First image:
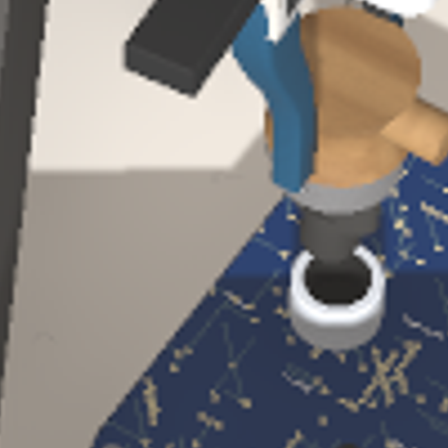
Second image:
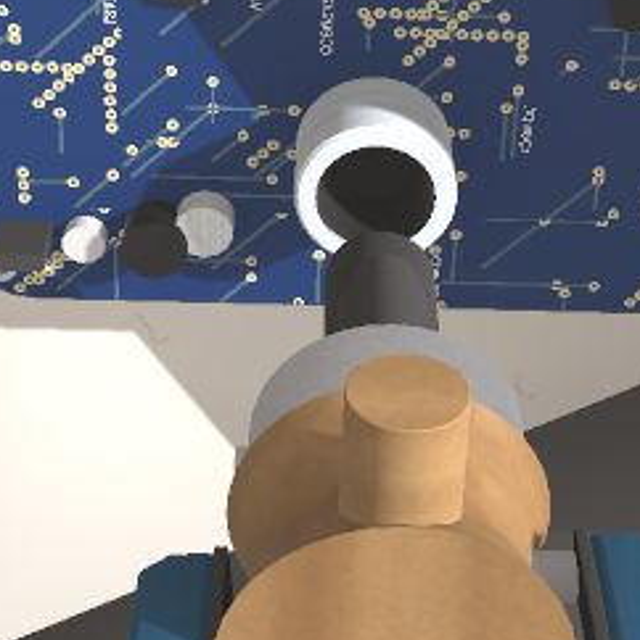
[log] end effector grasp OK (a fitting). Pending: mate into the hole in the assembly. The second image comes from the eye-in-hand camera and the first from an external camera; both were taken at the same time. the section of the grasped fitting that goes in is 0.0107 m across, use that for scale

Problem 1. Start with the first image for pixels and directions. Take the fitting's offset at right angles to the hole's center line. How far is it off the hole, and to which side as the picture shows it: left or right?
2 mm to the left
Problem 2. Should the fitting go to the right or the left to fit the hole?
It should go to the right.
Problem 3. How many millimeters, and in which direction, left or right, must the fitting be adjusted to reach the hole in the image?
2 mm, right
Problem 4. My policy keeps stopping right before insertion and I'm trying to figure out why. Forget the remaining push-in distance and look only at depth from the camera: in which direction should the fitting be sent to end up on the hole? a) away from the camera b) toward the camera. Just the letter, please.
b
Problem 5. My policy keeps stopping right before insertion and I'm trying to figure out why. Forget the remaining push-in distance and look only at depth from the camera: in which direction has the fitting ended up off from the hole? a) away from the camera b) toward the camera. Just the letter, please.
a
